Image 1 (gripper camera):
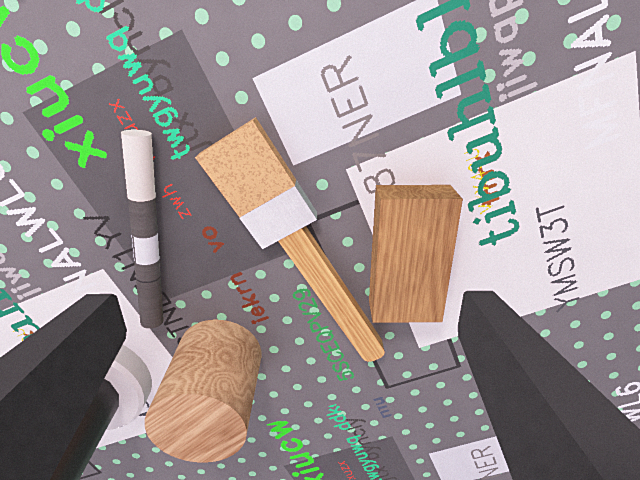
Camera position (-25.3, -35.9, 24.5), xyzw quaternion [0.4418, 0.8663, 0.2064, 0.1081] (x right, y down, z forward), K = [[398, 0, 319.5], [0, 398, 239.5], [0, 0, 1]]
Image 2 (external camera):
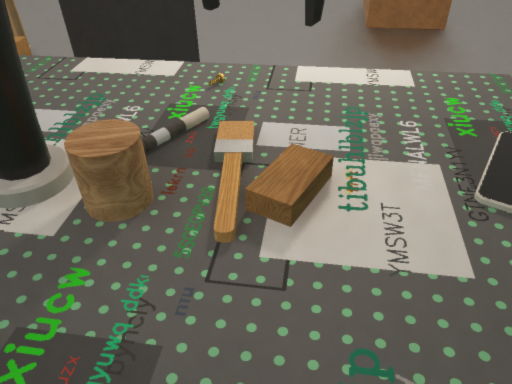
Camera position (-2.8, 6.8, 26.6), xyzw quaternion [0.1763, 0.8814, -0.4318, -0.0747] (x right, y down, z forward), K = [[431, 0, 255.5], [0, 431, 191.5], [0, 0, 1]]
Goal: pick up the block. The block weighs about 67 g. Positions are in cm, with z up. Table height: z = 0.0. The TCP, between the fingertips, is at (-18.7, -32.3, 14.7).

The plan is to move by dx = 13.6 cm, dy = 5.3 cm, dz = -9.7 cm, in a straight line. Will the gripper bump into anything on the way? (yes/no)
yes
